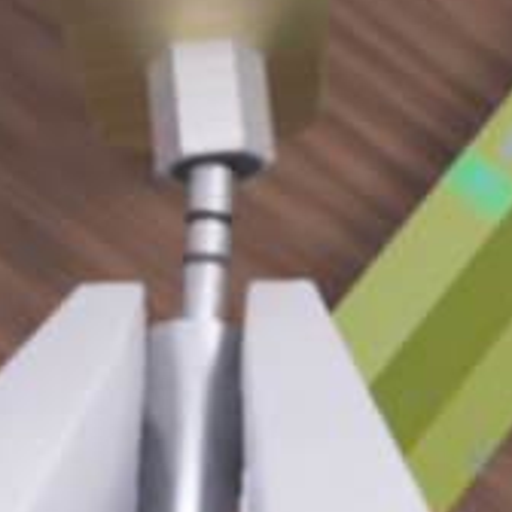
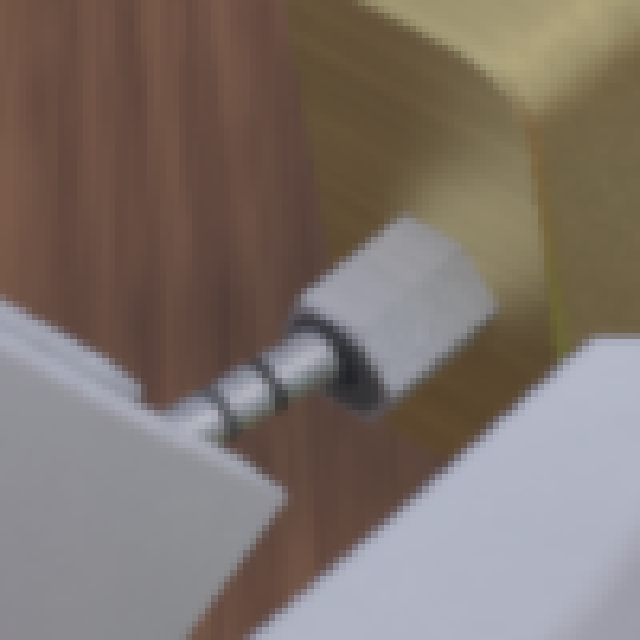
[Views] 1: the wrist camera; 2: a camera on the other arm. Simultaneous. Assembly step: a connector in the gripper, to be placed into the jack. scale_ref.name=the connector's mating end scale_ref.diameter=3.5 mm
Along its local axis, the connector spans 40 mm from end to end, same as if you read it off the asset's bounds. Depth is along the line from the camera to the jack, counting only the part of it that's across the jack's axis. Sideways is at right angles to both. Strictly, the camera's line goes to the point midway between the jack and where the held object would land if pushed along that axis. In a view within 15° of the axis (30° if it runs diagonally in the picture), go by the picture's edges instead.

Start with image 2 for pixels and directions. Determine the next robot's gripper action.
Swing the connector's rear end 8 degrees down in the image and 4 degrees closer to the camera, pivoting on its tip. Shift the connector 1 mm down in the image and 1 mm farther from the camera. Then slide it straight in.
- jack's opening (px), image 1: (215, 169)
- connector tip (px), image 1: (212, 168)
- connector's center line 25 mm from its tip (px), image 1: (190, 476)
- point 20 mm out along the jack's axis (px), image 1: (239, 411)
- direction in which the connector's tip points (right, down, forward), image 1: [0.04, -0.93, 0.36]
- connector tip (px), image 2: (326, 351)
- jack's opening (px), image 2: (335, 363)
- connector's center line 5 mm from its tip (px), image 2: (259, 390)
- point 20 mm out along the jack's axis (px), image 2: (96, 559)
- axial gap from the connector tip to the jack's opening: 0 mm
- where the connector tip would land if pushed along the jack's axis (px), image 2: (330, 347)
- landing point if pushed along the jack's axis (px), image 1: (212, 164)
